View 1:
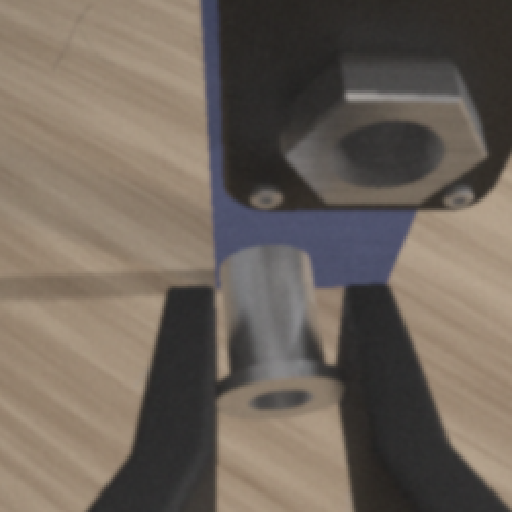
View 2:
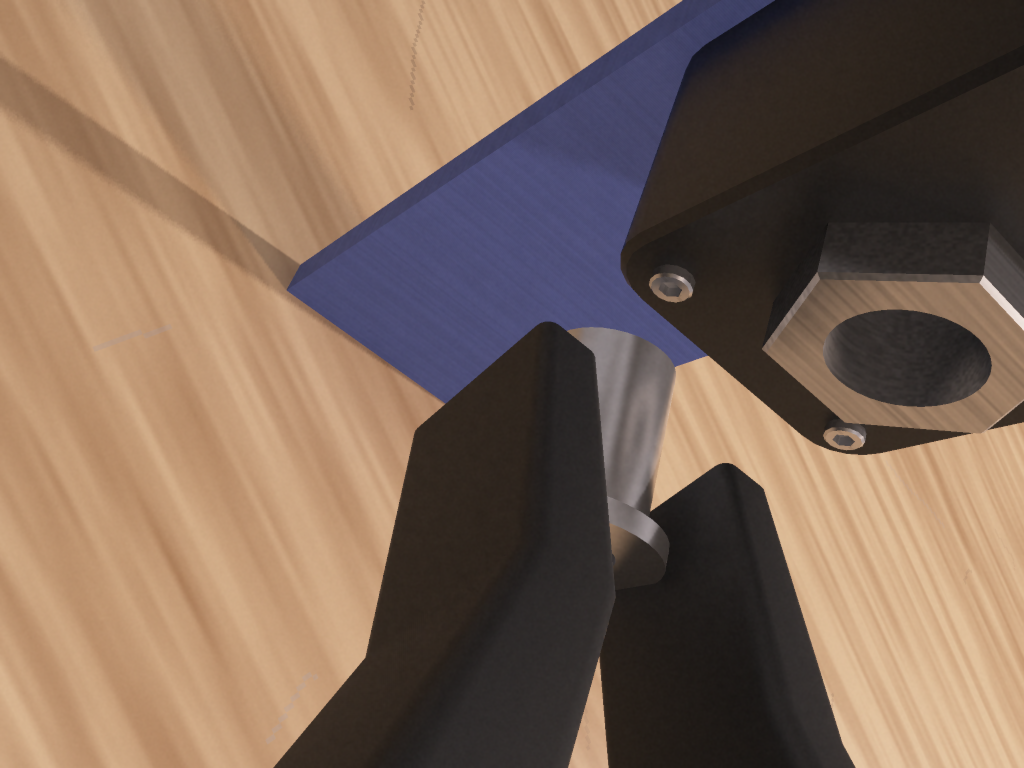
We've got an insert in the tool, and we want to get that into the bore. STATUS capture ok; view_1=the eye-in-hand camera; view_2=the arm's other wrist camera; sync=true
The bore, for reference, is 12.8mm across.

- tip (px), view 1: [265, 267]
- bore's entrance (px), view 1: [387, 156]
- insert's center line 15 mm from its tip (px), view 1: [278, 377]
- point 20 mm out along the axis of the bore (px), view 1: [409, 330]
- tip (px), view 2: [609, 366]
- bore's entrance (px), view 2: [904, 360]
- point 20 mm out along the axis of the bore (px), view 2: [867, 584]
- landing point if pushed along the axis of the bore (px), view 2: [618, 341]
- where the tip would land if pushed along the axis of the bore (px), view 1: [264, 248]
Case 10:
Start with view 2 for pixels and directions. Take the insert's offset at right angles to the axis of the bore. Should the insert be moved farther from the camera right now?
No
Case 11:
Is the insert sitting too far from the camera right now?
Yes
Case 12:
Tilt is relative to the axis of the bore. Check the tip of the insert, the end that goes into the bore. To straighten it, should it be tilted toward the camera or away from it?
Away from it
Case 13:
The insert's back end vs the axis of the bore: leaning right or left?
right
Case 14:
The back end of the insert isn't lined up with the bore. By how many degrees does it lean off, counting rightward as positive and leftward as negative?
+5°
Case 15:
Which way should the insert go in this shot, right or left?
It should go right.
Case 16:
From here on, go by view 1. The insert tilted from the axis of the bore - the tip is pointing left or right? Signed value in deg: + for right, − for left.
-5
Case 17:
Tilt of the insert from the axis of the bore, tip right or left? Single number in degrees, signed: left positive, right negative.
5
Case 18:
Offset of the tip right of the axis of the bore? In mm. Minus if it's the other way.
-15.4
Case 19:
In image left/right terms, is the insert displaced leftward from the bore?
Yes
